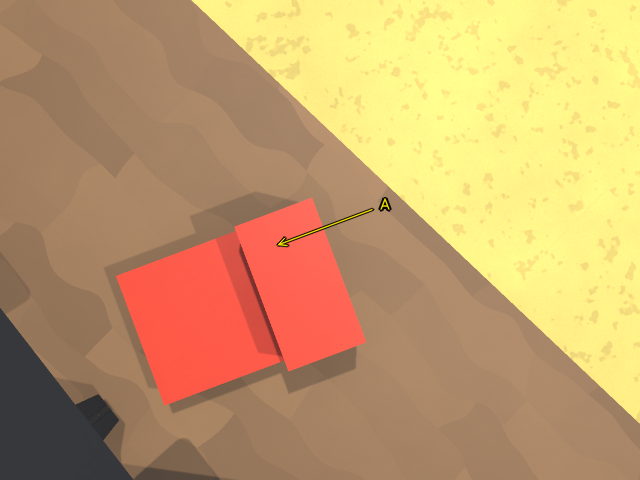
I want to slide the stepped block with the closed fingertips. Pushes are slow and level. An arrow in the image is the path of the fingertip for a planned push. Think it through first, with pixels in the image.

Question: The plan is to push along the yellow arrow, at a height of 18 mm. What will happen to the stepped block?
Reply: Center of mass: (257, 296)
Path: (372, 209) to (278, 244)
Looking along the push, its line passes 17 mm right of the center of mass.
Pushing on the right turns it counterclockwise.
Answer: It slides, and turns counterclockwise by about 20° (seen from above).
